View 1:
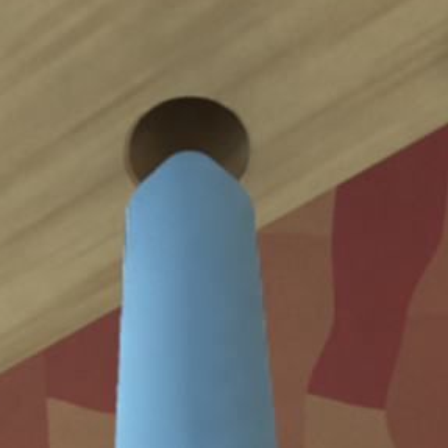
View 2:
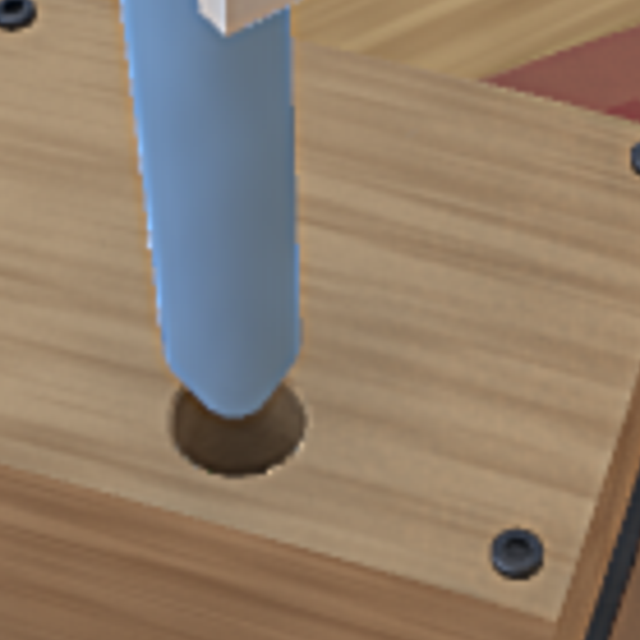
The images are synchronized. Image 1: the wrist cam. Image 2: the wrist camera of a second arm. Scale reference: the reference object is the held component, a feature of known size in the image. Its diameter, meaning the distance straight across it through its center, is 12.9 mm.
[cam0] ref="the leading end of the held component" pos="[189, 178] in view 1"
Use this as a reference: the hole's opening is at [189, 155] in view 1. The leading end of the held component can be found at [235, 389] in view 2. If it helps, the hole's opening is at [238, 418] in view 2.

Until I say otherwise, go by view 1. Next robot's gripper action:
It's lined up and straight, so push it straight in.
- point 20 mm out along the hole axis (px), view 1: [191, 266]
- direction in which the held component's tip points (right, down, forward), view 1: [0.00, -0.71, 0.70]
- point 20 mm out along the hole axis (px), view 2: [228, 290]
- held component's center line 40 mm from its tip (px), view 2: [213, 100]
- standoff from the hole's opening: 5 mm
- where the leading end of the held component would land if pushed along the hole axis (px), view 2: [237, 417]
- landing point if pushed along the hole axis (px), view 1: [188, 155]
